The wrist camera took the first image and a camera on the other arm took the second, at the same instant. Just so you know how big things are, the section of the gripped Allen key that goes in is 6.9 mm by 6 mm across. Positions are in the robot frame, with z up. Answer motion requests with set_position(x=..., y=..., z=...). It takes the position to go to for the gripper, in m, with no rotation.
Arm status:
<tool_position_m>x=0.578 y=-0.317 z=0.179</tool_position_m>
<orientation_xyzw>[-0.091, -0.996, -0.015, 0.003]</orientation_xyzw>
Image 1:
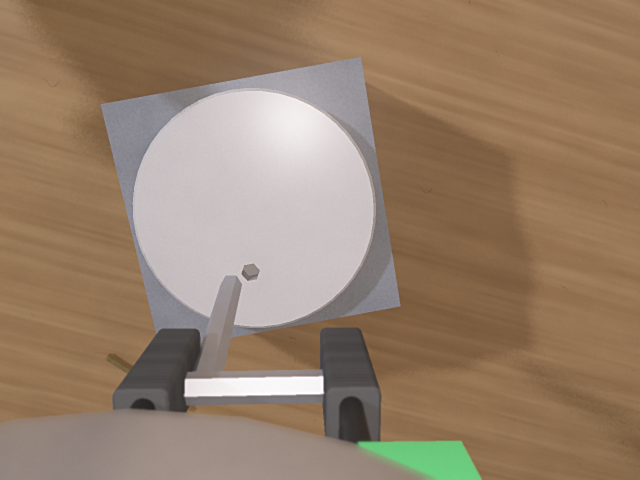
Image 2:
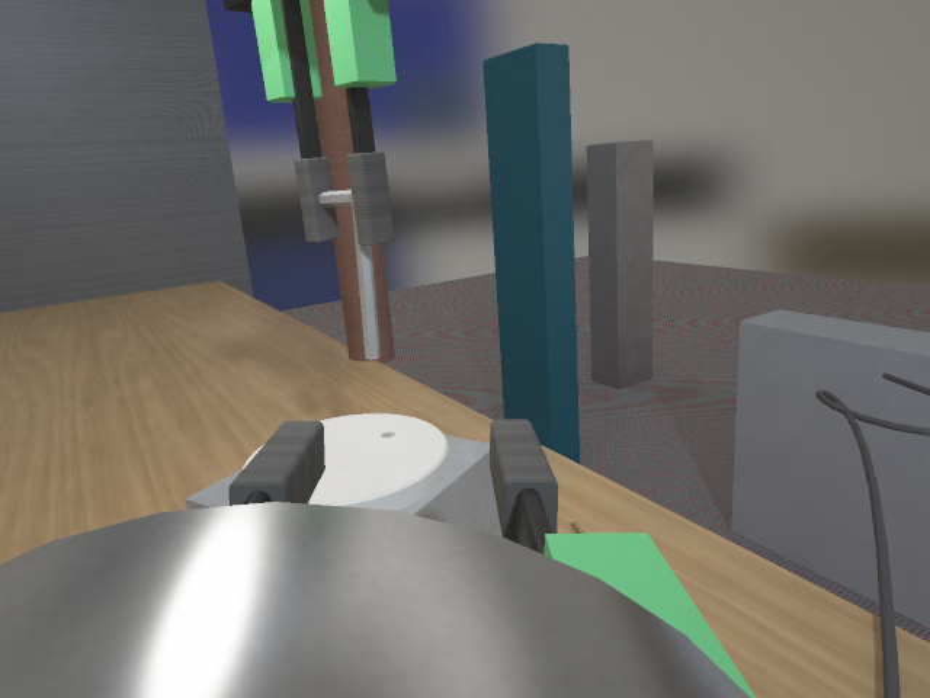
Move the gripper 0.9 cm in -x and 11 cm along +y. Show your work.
Now at x=0.578 y=-0.317 z=0.179
Move by x=-0.009 y=0.110 z=0.000
x: 0.578 - 0.009 = 0.569
y: -0.317 + 0.110 = -0.207
z: 0.179 + 0.000 = 0.179
Answer: set_position(x=0.569, y=-0.207, z=0.179)
